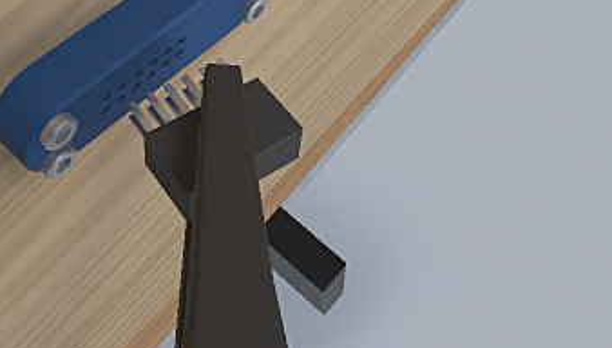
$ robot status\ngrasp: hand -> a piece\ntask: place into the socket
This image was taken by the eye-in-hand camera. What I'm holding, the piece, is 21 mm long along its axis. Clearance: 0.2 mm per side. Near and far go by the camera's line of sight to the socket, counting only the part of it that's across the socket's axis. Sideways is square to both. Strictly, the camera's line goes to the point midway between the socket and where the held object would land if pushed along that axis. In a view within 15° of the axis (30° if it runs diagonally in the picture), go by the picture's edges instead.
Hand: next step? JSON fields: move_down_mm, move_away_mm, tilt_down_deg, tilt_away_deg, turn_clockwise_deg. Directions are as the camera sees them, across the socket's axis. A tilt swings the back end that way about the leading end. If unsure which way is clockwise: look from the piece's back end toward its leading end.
{"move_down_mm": 1.8, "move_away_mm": -3.4, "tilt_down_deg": -9, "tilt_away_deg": 13, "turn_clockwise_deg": 2}
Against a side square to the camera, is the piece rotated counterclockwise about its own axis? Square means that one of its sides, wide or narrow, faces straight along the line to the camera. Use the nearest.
No
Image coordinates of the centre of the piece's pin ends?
(175, 88)
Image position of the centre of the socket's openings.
(144, 75)
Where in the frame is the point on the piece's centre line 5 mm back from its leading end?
(191, 107)
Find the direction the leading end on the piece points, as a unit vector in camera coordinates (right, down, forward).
[-0.55, -0.61, 0.56]
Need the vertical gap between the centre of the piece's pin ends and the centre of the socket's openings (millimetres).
4.5
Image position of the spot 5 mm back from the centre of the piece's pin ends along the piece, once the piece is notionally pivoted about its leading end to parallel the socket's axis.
(197, 106)
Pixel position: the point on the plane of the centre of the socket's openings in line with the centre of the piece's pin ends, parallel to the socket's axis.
(157, 72)
